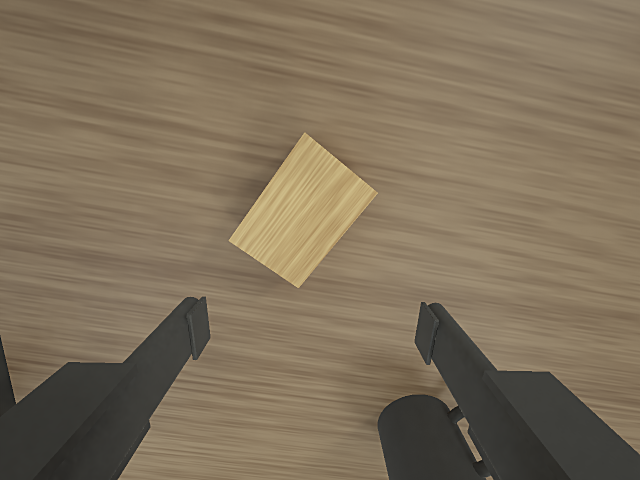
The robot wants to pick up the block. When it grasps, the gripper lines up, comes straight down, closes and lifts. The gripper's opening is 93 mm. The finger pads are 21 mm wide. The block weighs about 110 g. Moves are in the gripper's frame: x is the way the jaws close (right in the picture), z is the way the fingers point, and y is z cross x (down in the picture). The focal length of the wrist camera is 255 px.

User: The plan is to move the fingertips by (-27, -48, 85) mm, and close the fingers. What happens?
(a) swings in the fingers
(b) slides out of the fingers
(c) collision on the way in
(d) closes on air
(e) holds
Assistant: c
